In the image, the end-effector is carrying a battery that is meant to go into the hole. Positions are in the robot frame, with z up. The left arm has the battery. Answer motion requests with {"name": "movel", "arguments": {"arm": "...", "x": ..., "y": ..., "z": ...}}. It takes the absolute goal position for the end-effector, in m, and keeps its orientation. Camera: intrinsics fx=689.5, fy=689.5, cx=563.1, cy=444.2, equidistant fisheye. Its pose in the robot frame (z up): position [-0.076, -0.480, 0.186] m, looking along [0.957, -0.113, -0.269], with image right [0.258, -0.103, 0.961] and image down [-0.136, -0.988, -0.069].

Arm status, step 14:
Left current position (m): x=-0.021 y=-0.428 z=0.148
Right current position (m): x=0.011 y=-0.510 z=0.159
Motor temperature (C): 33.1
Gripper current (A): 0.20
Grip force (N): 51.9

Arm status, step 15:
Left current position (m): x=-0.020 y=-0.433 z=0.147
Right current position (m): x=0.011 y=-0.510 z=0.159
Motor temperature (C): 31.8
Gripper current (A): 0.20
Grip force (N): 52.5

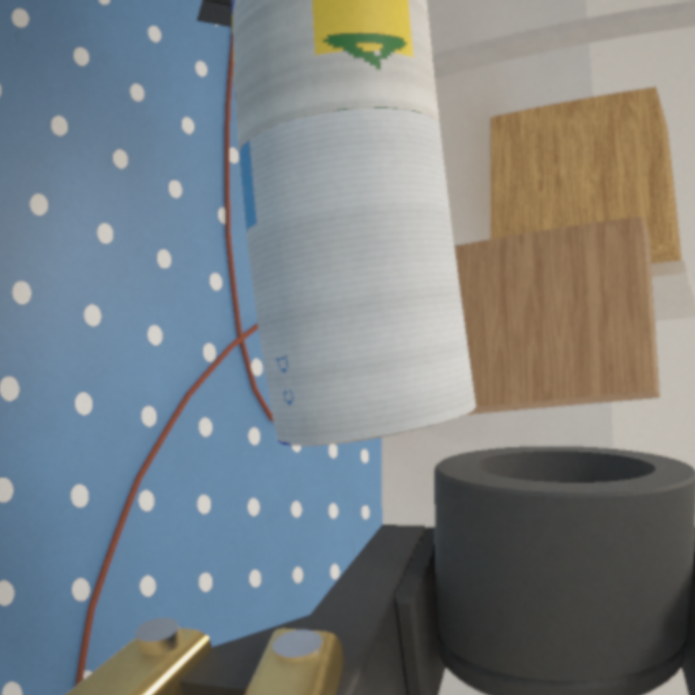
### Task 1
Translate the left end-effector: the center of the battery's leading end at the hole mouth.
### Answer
{"name": "movel", "arguments": {"arm": "left", "x": -0.002, "y": -0.441, "z": 0.162}}
